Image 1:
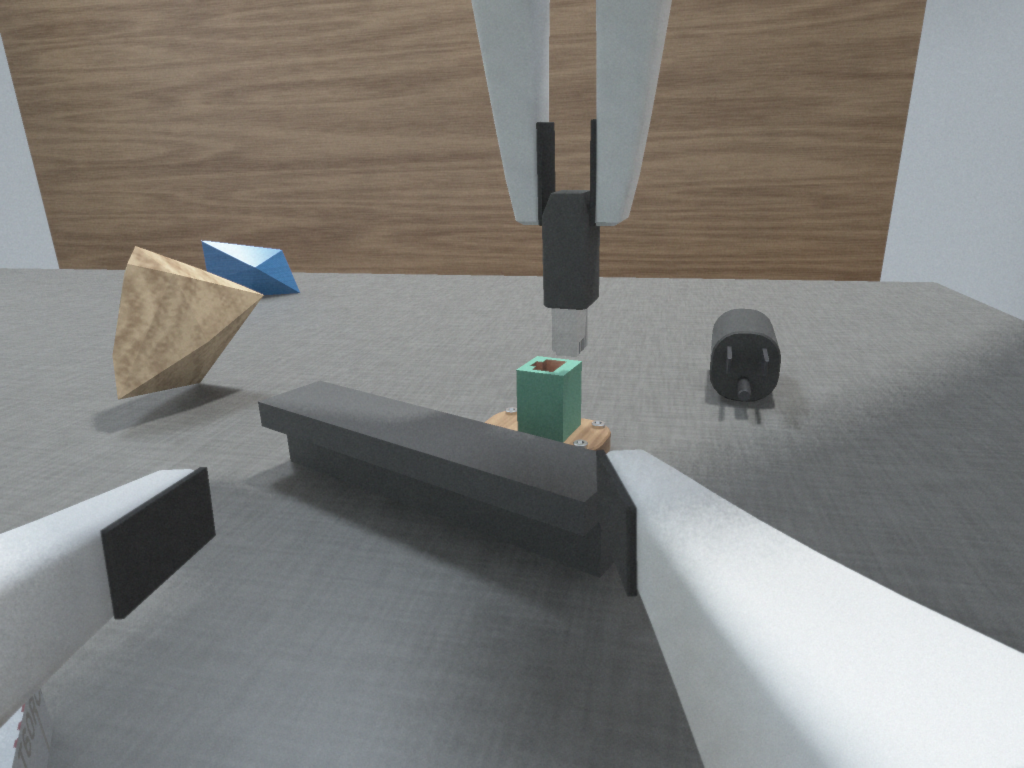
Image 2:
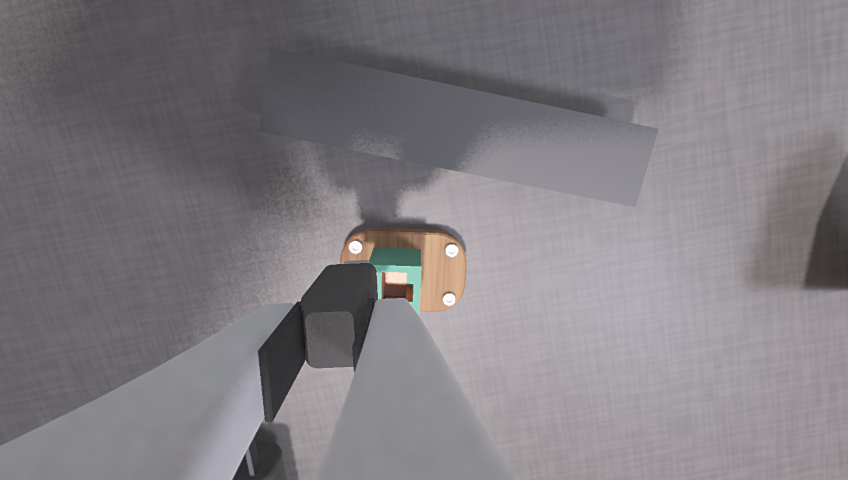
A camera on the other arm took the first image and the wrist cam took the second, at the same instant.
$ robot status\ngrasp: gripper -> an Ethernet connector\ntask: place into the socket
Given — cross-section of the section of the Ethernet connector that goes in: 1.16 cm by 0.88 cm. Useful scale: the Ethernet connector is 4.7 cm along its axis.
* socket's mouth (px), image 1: (549, 365)
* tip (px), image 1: (572, 350)
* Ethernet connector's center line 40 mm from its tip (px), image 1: (571, 215)
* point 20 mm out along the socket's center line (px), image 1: (549, 304)
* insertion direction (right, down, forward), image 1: [0.02, 0.95, 0.32]
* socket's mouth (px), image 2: (393, 292)
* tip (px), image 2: (358, 280)
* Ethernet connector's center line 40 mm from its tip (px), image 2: (336, 328)
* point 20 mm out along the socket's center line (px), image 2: (390, 316)
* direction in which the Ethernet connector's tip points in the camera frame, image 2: [-0.01, -0.17, 0.99]
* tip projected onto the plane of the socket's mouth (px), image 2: (361, 272)
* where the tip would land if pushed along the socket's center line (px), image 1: (571, 374)
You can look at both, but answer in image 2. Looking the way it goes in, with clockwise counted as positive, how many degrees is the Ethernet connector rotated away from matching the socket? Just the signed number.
-5
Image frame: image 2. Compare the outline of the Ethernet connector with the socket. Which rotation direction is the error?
Counterclockwise
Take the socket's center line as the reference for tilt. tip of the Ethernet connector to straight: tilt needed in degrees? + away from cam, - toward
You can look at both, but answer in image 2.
-3°
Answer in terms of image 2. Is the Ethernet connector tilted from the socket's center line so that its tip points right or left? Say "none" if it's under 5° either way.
none
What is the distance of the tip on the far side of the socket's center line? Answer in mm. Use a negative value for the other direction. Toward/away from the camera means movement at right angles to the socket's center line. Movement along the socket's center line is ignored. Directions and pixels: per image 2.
-3.6
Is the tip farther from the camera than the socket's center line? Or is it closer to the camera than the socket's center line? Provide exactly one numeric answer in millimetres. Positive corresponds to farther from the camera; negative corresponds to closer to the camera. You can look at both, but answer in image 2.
-3.6
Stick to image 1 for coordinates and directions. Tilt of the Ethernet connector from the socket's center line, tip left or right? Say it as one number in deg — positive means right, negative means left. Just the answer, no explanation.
1
